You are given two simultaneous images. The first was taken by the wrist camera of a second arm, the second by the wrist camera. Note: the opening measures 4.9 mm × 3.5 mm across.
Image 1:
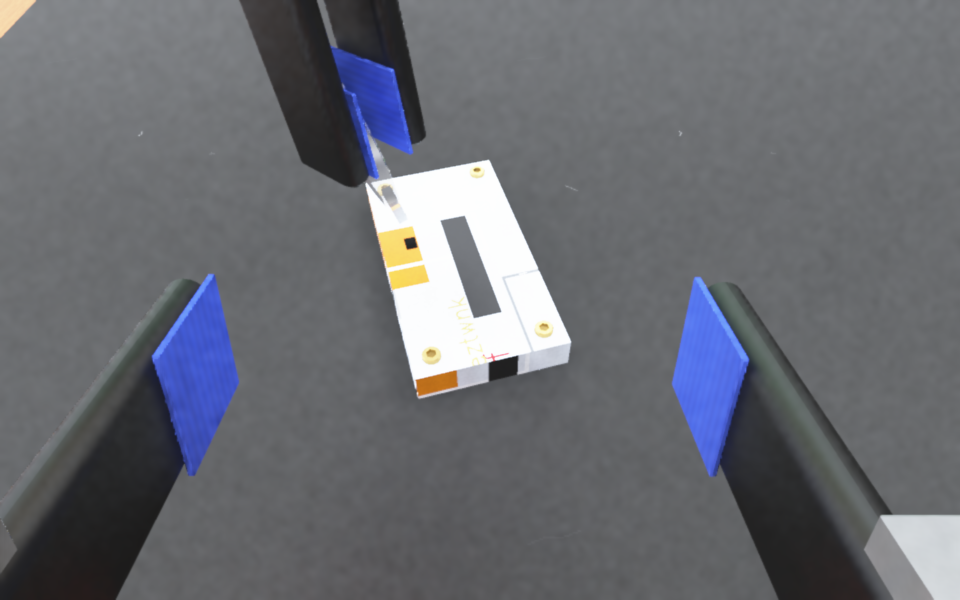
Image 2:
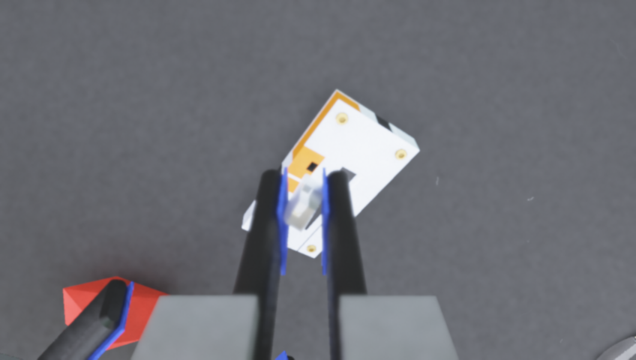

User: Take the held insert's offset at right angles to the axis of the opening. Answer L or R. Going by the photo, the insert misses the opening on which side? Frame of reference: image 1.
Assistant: L
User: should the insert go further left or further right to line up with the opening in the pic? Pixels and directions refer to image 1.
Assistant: further right
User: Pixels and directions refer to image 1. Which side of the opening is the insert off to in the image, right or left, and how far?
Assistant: Left, 1.2 mm
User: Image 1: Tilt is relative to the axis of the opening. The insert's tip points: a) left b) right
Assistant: b
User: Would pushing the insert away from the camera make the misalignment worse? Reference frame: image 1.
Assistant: No
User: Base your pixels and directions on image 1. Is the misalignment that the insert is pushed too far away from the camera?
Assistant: No
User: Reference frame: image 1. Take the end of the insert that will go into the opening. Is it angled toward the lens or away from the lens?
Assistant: Toward the lens
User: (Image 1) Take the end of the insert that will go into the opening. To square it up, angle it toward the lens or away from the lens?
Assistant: Away from the lens
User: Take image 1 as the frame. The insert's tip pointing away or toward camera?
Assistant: toward
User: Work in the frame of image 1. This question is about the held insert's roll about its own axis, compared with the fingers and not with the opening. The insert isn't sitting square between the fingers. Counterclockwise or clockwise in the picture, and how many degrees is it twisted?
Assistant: Clockwise, 31°
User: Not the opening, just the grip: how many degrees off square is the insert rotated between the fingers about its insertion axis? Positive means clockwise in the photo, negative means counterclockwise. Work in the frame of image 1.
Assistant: 31°
